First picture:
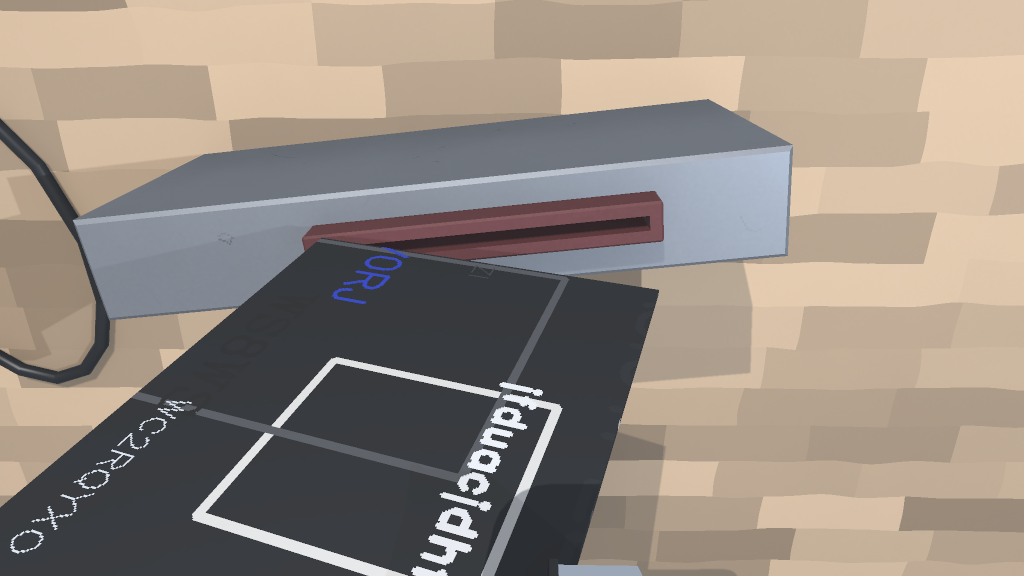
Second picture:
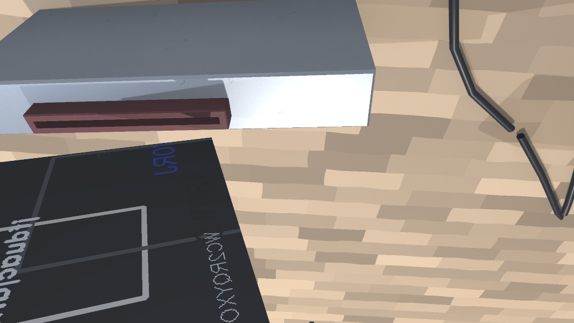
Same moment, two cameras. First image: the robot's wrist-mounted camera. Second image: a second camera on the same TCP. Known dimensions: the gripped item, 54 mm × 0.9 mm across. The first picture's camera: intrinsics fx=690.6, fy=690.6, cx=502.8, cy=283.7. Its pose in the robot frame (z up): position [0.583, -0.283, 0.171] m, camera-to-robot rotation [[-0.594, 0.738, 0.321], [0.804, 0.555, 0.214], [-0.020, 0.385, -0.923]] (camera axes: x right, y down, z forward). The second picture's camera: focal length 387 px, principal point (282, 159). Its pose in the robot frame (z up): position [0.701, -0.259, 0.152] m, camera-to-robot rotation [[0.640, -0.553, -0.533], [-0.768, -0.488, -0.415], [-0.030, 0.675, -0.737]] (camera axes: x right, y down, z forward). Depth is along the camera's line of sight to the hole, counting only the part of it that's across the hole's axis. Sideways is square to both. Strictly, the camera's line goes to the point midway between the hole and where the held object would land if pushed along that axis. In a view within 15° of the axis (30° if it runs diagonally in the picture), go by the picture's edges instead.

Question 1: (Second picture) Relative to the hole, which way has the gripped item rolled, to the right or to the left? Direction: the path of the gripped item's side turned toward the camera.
Right

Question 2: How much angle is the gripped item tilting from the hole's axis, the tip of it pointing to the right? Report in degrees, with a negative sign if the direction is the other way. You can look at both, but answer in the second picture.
-10

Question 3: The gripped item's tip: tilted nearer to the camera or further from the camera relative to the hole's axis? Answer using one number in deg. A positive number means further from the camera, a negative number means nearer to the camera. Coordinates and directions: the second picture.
+18

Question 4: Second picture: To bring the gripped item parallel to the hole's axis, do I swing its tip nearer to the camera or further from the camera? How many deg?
18° nearer

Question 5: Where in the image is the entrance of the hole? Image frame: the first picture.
(481, 239)

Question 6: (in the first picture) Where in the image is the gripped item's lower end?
(477, 263)

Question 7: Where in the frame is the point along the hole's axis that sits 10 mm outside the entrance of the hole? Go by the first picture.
(478, 261)

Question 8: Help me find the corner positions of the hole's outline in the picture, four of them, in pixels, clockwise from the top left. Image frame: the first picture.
(316, 249), (649, 215), (650, 230), (319, 263)

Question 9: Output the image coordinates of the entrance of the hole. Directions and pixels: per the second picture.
(125, 122)

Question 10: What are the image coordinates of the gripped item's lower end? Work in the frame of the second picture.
(111, 150)

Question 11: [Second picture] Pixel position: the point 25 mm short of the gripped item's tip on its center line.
(105, 208)

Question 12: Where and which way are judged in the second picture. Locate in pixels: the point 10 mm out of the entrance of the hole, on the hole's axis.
(113, 144)

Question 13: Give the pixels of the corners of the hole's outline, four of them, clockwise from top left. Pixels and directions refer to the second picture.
(32, 121), (218, 117), (220, 124), (36, 128)

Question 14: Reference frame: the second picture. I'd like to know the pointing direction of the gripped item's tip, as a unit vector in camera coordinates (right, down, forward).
[-0.30, -0.53, 0.80]

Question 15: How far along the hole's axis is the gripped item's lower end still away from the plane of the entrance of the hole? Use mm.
11.8 mm

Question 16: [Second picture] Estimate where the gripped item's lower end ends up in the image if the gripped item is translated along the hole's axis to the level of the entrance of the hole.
(126, 123)

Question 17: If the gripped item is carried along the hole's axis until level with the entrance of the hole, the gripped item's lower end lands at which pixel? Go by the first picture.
(481, 238)
